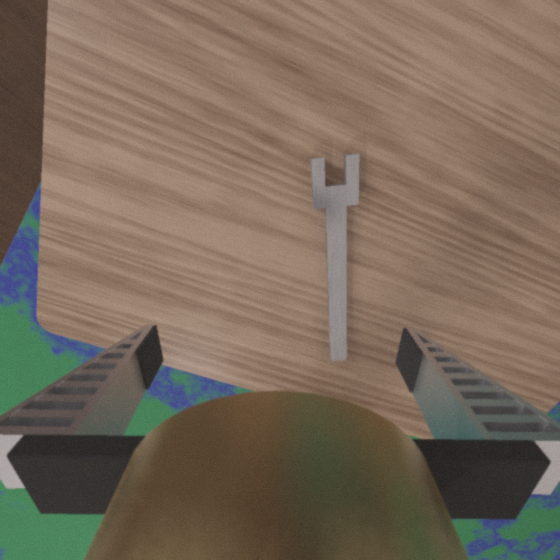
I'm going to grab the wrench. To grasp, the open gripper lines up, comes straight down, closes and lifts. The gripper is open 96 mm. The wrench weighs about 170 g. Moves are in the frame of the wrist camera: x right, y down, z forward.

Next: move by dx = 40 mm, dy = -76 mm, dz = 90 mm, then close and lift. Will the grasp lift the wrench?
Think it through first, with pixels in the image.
Open fingertips: (267, 208) and (404, 210)
Their height above the table: 5 mm
Way in: clear.
The fingers overlap it by 3 mm from their tips.
Width at the pads: 30 mm
Once gripped, the pads press on it head-on.
Weight: about 170 g
Center of mass: (336, 263), 44 mm horizontally from the middle of where it's gripped
The pads can hold that.
Answer: Yes
